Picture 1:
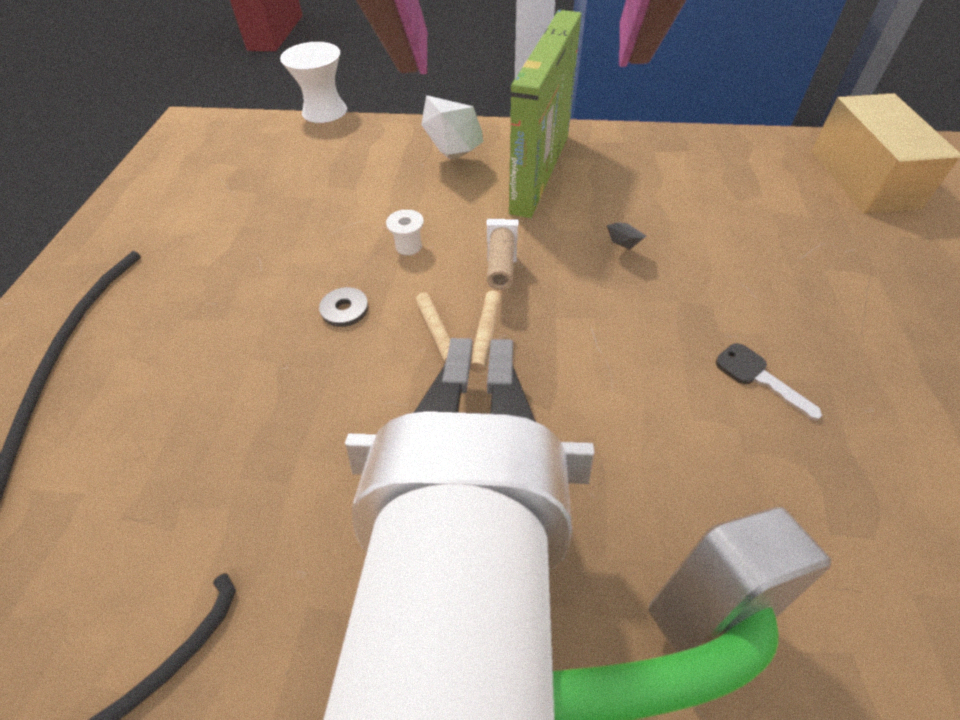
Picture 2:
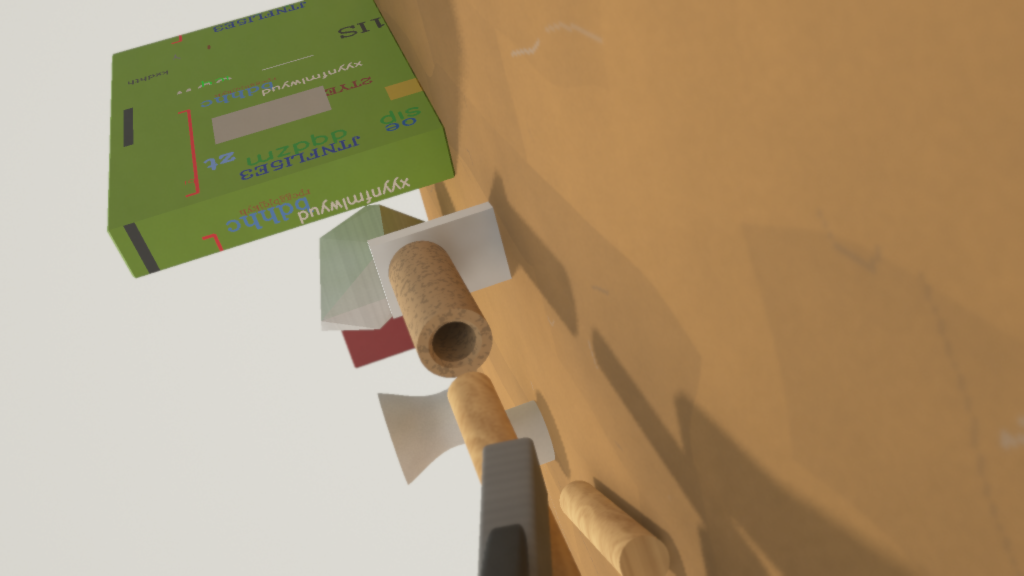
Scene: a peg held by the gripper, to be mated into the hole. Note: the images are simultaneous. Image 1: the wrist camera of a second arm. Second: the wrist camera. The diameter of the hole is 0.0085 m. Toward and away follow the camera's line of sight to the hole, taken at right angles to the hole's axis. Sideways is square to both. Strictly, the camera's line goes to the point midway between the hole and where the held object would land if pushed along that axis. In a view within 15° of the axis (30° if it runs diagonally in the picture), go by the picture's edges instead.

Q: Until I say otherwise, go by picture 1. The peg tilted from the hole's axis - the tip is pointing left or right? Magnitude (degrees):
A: 7 degrees right
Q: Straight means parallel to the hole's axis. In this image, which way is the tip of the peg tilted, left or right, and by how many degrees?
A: Right, 7 degrees
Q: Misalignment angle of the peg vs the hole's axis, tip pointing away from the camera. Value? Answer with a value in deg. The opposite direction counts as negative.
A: 0
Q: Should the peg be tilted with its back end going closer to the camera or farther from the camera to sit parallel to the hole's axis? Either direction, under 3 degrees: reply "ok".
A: ok
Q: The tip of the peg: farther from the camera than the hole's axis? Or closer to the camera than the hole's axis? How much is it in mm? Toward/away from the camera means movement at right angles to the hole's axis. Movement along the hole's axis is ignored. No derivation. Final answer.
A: 1 mm closer
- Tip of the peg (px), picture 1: (493, 296)
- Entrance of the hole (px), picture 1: (499, 280)
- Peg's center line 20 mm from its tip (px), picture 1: (487, 323)
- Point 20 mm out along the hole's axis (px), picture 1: (498, 307)
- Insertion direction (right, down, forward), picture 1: [0.06, -0.79, 0.61]
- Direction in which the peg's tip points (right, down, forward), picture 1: [0.17, -0.78, 0.61]
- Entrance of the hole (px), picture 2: (455, 343)
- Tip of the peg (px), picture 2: (470, 391)
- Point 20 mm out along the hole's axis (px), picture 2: (479, 395)
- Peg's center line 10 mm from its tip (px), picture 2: (484, 425)
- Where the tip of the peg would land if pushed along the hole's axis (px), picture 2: (455, 358)
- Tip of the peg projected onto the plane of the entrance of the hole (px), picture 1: (494, 279)
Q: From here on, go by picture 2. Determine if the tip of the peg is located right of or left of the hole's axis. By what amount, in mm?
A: 1 mm left
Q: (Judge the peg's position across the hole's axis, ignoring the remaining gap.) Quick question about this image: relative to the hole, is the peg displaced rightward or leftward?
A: It's displaced leftward.
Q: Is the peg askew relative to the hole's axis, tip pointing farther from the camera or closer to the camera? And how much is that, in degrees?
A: 6 degrees closer
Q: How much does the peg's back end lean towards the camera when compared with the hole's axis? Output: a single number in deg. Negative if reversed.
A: -6
